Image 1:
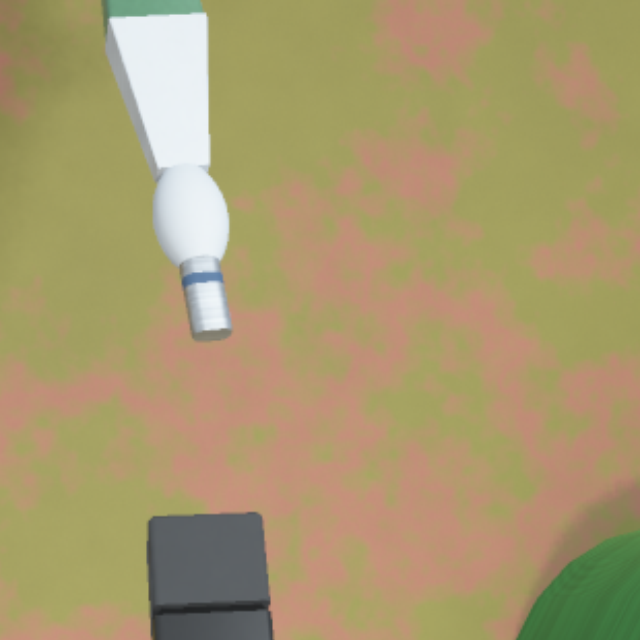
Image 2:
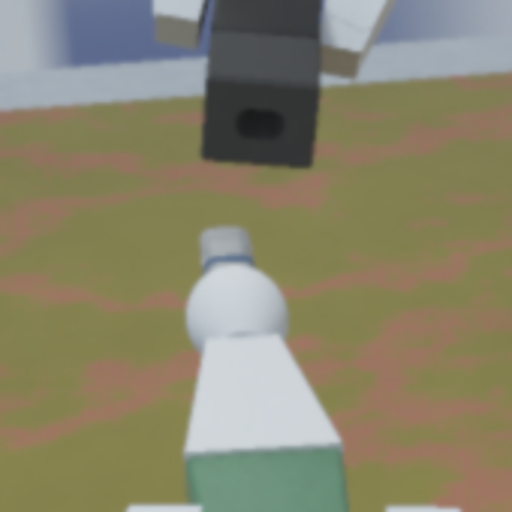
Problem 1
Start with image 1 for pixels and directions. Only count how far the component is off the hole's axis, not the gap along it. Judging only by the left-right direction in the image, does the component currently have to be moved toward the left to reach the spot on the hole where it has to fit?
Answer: Yes
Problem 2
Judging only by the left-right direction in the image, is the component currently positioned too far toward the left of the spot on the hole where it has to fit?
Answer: No
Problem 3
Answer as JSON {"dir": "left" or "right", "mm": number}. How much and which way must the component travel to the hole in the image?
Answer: {"dir": "left", "mm": 2.5}
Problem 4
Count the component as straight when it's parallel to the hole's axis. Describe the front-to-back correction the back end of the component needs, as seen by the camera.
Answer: Leaning away from the camera
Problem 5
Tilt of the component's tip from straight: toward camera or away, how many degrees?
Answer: Away, 8°
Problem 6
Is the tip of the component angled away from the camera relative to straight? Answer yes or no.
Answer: yes
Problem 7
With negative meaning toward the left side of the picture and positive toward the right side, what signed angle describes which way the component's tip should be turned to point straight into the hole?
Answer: -6°
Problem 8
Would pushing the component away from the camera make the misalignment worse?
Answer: No
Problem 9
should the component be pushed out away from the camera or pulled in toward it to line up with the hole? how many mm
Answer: pushed out away from the camera, 0.7 mm
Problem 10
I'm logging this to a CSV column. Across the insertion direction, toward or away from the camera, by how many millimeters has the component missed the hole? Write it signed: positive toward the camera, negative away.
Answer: 0.7
